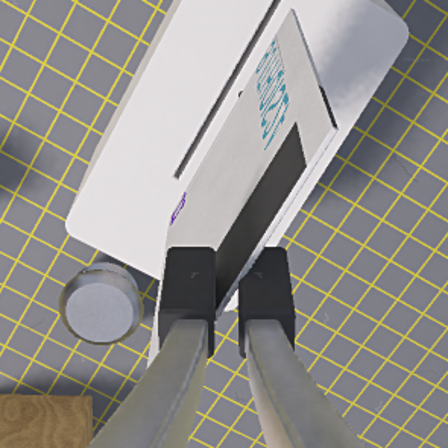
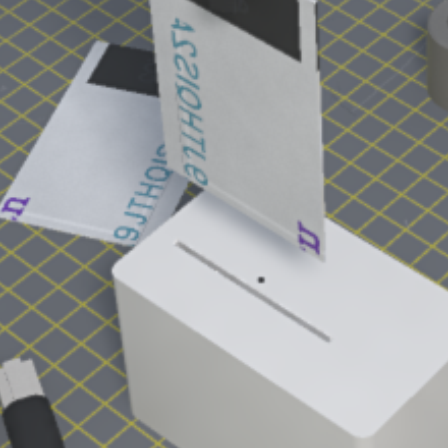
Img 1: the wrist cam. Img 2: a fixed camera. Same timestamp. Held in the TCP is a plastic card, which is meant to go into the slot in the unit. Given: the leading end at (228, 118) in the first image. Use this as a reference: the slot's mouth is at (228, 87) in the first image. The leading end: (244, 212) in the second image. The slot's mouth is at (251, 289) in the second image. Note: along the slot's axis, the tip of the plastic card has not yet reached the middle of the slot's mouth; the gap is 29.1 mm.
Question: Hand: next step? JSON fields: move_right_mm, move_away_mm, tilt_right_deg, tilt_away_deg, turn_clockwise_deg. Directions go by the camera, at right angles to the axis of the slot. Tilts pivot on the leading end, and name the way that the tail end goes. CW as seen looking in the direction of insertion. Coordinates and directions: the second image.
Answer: {"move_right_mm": 0.2, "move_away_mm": -0.2, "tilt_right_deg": 0, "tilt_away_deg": 0, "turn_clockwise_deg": 0}
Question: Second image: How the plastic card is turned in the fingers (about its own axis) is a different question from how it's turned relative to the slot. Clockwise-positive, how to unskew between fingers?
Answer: -29°
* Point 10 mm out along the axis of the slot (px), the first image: (228, 97)
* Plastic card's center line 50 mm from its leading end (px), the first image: (229, 200)
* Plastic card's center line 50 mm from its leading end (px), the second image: (234, 69)
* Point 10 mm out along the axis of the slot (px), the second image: (249, 263)
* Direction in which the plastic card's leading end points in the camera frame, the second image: [0.02, 0.75, 0.66]
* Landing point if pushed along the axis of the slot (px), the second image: (250, 288)
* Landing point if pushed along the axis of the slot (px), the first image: (228, 85)
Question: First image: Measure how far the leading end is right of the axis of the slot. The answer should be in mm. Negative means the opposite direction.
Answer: 0
